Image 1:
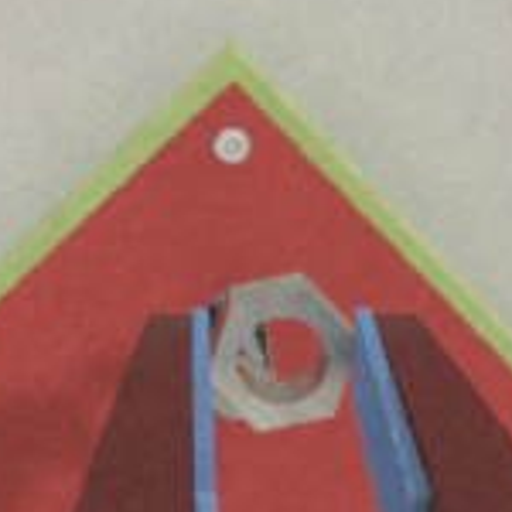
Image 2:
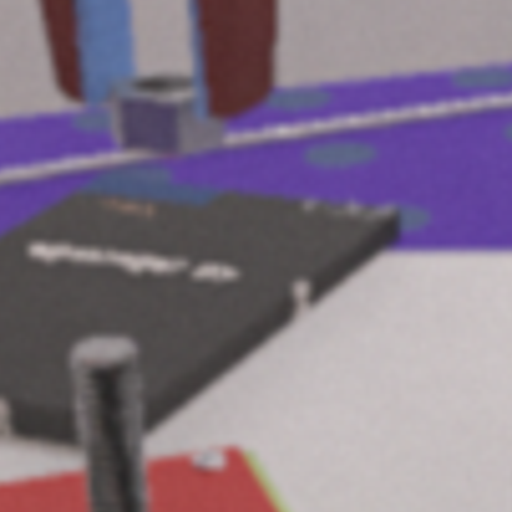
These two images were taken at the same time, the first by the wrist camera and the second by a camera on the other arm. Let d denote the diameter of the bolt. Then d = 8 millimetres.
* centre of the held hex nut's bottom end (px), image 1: (277, 339)
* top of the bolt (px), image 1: (240, 390)
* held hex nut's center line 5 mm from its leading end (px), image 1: (281, 355)
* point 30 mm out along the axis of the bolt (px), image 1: (250, 500)
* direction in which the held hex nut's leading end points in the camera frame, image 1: [-0.02, -0.21, 0.98]
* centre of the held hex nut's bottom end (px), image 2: (168, 139)
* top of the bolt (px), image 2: (103, 348)
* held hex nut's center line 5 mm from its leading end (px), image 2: (166, 98)
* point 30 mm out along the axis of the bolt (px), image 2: (80, 105)
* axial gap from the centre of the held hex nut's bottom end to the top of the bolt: 22.2 mm
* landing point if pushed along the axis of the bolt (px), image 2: (181, 313)
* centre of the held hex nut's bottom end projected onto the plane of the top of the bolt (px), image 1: (267, 274)
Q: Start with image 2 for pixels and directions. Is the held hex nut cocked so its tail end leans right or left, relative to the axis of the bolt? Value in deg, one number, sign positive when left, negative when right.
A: -2
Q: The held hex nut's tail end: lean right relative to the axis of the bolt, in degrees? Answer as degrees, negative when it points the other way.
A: 2
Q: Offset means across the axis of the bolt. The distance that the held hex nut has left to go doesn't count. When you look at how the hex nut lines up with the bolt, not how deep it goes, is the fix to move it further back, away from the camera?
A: No
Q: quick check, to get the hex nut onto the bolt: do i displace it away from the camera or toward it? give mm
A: toward the camera, 9.7 mm
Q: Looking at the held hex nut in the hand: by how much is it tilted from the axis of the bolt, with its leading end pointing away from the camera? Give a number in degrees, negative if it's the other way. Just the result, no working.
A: -1
